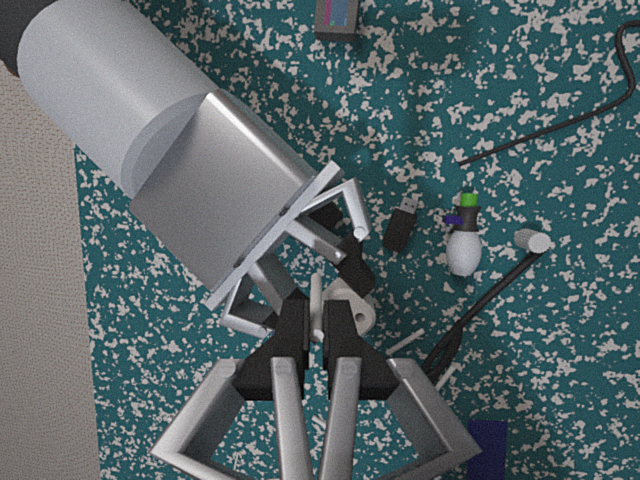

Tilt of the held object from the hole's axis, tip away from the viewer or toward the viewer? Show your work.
Tip at x=316, y=277
30 mm back along its center line: x=316, y=315
If it were straight, that would be at x=305, y=305
The difference has a component of 8.7 px away from the viewer
At about 2.64 px/mm, that's 8.7 / 2.64 = 3.3 mm
Its rear end leans asin(3.3 / 30) = 6° that way, so its tip points toward the viewer
Final answer: Toward
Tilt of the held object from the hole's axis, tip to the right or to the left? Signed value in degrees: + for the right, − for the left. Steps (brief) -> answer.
Tip at x=316, y=277
30 mm back along its center line: x=316, y=315
If it were straight, that would be at x=305, y=305
The difference has a component of 11.5 px to the right
At about 2.84 px/mm, that's 11.5 / 2.84 = 4.0 mm
Its rear end leans asin(4.0 / 30) = 8° that way, so its tip points to the left
Final answer: -8
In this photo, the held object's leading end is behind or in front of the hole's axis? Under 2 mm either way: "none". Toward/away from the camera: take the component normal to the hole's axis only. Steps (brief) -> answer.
Tip at x=316, y=277, hole at x=360, y=317
Gap along the axis ≈ 2.7 mm
Pushed straight in, it lands at x=317, y=275
Its miss has a component of 35.1 px toward the viewer
Scale that way ≈ 2.04 px/mm
Offset = 35.1 / 2.04 = 17.2 mm
Final answer: In front
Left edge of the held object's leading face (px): x=311, y=277
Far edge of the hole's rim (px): x=359, y=322
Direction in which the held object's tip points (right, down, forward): [-0.01, -0.32, 0.95]
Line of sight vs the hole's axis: 26°
